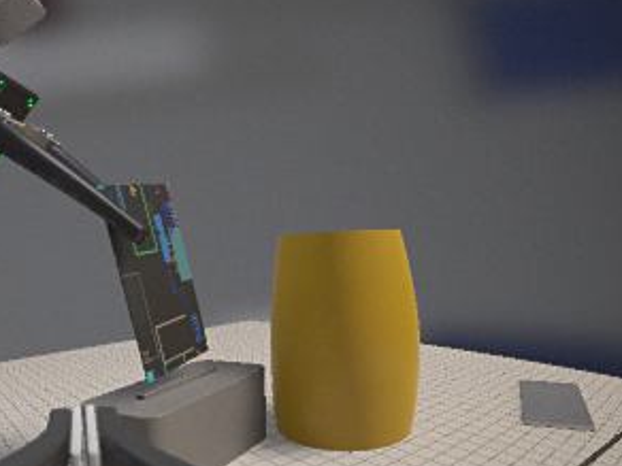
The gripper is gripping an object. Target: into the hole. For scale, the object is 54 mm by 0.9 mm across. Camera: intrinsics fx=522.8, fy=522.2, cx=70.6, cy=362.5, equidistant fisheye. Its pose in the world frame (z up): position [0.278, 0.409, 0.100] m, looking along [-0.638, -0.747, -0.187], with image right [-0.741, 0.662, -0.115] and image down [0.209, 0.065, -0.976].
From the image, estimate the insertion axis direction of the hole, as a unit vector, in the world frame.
[0.00, 0.00, -1.00]
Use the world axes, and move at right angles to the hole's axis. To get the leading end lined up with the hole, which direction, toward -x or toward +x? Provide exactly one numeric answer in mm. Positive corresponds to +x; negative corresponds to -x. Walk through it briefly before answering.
Move to the right ≈ -1.1 mm, along [-0.61, 0.79, 0.00]
Move away from the viewer ≈ 2.5 mm, along [-0.79, -0.61, 0.00]
x: -1.1 × -0.61 + 2.5 × -0.79 = -1.3 mm
So: -1.3
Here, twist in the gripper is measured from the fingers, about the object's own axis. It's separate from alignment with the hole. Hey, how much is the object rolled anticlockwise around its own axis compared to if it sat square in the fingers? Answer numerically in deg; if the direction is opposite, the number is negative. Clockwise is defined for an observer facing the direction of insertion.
-25
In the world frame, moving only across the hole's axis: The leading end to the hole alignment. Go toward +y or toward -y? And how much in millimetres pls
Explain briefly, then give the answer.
Move to the right ≈ -1.1 mm, along [-0.61, 0.79, 0.00]
Move away from the viewer ≈ 2.5 mm, along [-0.79, -0.61, 0.00]
y: -1.1 × 0.79 + 2.5 × -0.61 = -2.4 mm
So: 2.4 mm -y
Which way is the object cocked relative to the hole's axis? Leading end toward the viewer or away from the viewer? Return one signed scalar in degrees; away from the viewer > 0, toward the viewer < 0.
-1
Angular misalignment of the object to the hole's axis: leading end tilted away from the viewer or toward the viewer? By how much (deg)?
1° toward
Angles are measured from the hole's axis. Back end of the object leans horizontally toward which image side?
Left
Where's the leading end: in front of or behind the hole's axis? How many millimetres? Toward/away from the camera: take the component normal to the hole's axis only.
Can't tell exactly from this view: probably between 16.0 mm in front and 2.0 mm behind. A closer look or another angle would help.
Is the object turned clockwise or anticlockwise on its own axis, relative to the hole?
anticlockwise
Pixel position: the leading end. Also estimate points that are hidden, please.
[180, 365]
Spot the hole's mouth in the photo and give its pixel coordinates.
[179, 379]
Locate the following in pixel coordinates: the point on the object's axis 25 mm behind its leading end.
[168, 313]
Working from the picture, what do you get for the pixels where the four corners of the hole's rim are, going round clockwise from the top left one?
[140, 393], [209, 366], [212, 367], [144, 393]
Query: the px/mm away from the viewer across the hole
0.5
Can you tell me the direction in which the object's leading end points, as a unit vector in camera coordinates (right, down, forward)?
[0.26, 0.96, 0.13]
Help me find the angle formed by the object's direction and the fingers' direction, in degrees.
37
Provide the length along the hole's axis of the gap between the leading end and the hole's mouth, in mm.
7.1
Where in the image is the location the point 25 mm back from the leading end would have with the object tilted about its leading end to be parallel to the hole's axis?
[176, 311]
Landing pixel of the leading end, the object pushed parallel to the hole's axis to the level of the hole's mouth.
[181, 380]
